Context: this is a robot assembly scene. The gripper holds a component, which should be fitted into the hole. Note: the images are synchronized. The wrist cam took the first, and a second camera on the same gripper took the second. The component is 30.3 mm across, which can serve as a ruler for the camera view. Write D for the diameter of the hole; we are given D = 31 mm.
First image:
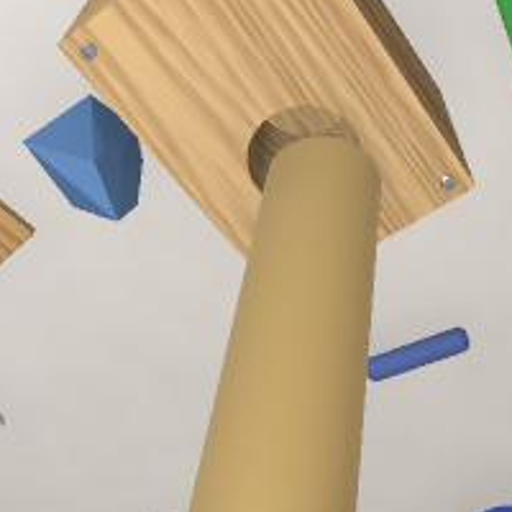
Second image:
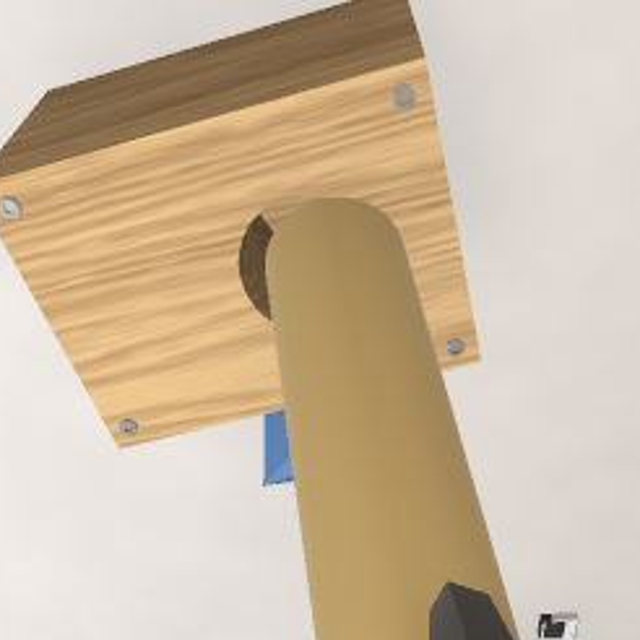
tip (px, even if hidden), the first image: [324, 181]
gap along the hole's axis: 3.9 mm

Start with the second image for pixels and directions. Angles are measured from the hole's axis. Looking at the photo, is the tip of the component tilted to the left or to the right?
To the left.

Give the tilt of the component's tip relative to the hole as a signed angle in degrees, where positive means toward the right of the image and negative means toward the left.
-7.1°
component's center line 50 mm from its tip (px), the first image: [303, 317]
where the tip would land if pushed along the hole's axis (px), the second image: [335, 254]

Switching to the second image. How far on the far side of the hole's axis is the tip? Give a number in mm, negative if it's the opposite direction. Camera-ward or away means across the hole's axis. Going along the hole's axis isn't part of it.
-3.6

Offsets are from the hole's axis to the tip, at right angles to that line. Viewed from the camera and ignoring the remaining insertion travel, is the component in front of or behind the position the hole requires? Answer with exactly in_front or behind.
in_front

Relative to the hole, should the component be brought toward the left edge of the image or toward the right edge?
It should be brought toward the left edge.

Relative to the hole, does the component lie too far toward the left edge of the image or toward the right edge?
It lies too far toward the right edge.
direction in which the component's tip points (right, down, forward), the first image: [0.13, -0.69, 0.71]
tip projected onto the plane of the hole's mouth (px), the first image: [323, 174]
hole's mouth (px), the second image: [309, 269]
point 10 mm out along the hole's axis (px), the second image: [308, 289]
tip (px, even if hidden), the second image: [335, 261]
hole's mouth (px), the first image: [304, 160]

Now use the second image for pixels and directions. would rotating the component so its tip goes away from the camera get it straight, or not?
yes

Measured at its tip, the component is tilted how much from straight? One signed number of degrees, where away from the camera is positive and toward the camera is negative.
-9.6°
